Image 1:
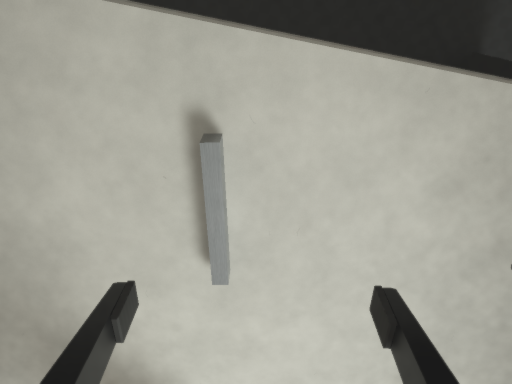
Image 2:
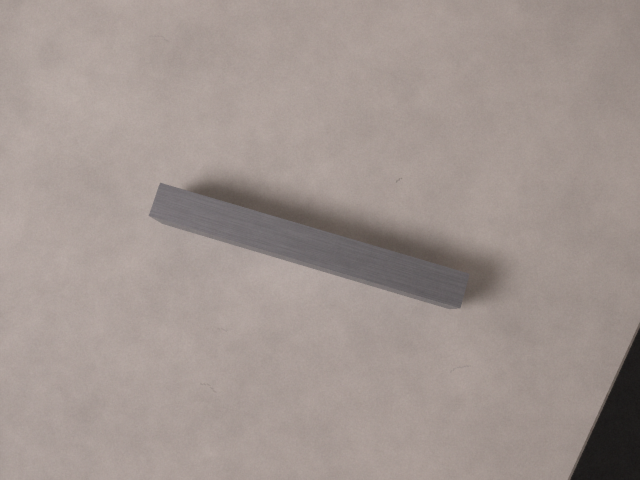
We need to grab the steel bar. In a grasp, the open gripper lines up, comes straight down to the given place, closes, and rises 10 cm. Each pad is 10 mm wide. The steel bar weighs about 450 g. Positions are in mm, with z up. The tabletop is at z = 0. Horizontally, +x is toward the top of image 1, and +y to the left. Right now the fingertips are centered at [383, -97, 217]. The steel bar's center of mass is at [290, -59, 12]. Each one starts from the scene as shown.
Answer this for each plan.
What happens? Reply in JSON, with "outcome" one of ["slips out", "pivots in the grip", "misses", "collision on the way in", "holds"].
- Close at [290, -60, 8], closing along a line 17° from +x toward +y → {"outcome": "collision on the way in"}
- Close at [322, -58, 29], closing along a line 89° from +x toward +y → {"outcome": "misses"}
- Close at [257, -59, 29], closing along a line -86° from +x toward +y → {"outcome": "misses"}
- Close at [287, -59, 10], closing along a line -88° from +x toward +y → {"outcome": "holds"}
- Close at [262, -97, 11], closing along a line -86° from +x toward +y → {"outcome": "collision on the way in"}
